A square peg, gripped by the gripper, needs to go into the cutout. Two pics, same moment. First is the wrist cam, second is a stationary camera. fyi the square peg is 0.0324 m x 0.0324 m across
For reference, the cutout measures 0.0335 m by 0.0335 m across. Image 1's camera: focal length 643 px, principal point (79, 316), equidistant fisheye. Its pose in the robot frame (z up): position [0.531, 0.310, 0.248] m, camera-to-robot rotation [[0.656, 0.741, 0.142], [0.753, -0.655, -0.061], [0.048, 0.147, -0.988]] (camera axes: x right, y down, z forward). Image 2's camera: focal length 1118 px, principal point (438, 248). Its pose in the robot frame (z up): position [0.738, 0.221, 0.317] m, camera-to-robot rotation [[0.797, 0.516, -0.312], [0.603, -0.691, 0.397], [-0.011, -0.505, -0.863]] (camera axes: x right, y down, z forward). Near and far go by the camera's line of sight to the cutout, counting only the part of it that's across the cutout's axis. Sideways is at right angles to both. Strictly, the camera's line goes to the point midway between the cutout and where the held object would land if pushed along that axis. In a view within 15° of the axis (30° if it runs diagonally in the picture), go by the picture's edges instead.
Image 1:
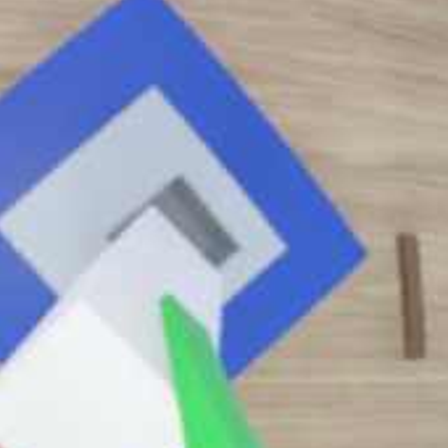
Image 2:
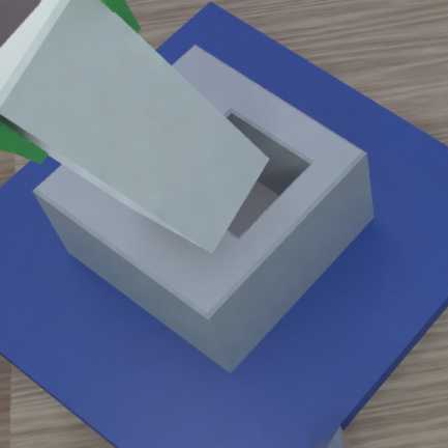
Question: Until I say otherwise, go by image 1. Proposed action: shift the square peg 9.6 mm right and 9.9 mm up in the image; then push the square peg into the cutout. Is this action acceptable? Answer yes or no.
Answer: No. Swing the square peg's rear end 16° right and 10° up in the image, pivoting on its tip. Turn it 5° clockwise, as seen from its rear end. Then make that move, and push it straight in.
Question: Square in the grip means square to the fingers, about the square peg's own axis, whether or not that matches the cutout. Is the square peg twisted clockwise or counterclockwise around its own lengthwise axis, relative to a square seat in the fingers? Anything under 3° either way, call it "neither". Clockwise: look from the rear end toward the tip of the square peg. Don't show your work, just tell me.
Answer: Counterclockwise
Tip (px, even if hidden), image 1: (152, 273)
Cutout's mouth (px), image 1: (175, 242)
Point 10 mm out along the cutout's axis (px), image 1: (181, 243)
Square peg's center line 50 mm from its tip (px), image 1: (130, 322)
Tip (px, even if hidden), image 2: (200, 184)
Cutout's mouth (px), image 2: (234, 171)
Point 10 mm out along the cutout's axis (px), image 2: (229, 152)
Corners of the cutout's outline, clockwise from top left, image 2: (158, 180), (231, 111), (310, 162), (238, 235)
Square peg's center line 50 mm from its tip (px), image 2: (116, 119)
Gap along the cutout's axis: 10.0 mm
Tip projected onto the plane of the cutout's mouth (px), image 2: (207, 202)
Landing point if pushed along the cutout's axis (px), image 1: (147, 271)
